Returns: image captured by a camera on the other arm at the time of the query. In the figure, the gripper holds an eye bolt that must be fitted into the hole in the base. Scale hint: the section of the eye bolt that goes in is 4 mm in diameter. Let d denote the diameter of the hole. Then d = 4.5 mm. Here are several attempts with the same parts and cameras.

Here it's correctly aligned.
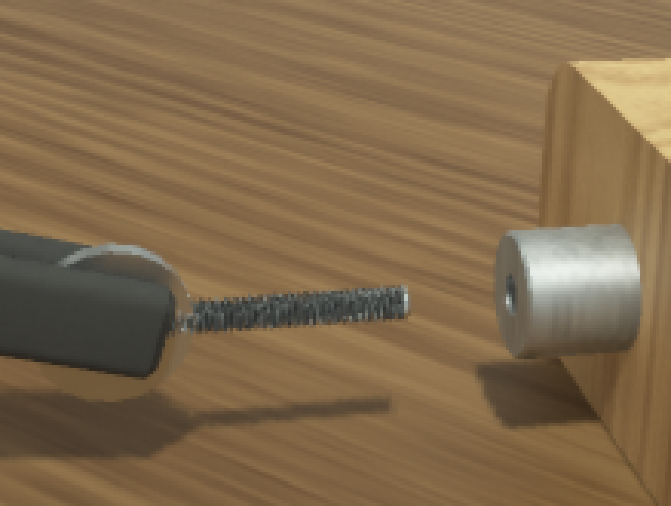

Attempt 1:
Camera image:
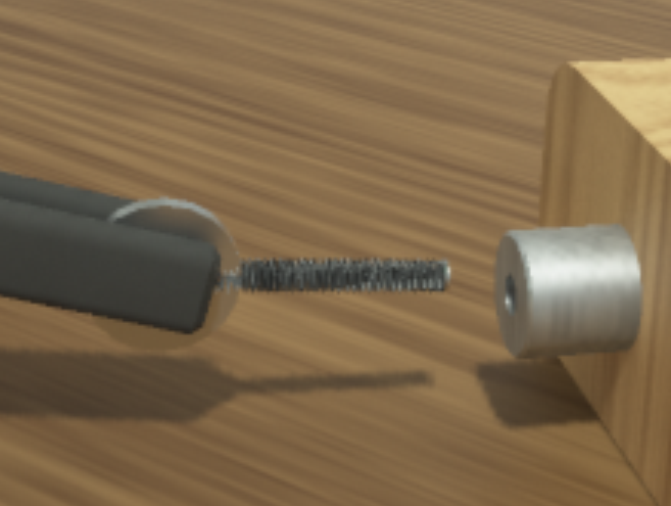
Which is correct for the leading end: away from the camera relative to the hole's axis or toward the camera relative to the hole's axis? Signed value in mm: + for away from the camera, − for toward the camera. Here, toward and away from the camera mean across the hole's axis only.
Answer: 4.6

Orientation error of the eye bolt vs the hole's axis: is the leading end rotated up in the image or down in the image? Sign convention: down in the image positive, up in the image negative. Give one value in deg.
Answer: 3.9

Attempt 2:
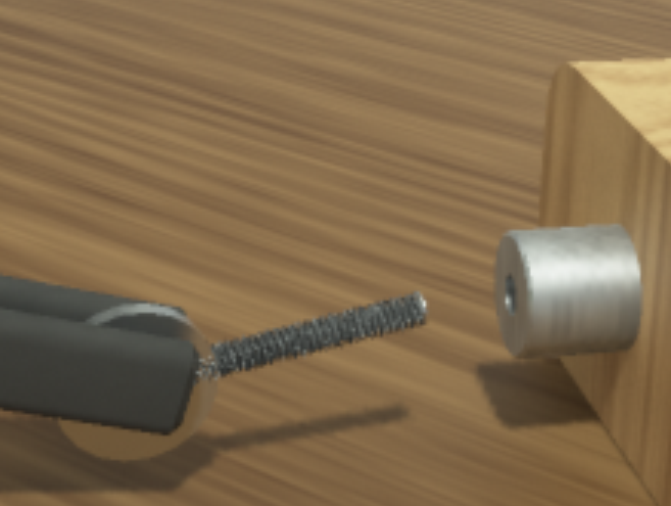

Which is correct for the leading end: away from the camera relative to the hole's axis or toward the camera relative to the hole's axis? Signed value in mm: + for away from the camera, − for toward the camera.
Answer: -2.2

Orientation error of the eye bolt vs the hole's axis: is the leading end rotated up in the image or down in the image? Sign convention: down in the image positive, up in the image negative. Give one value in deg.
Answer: -10.2

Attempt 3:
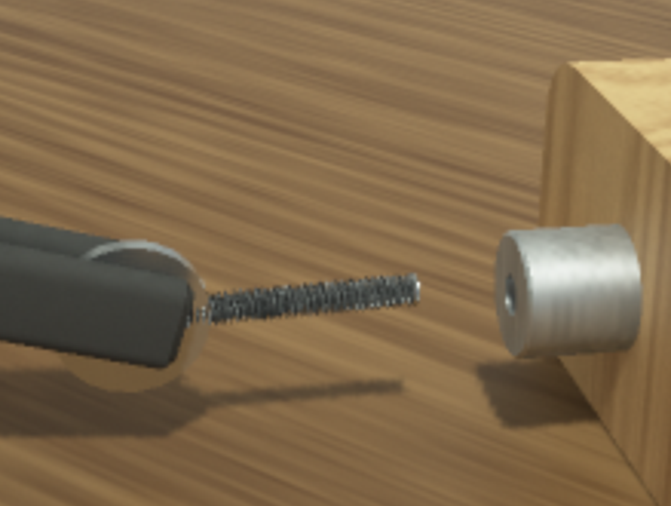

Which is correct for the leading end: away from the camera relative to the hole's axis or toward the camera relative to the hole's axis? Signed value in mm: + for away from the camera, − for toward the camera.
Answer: 4.8

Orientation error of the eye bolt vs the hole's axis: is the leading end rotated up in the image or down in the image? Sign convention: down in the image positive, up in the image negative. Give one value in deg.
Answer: -1.5
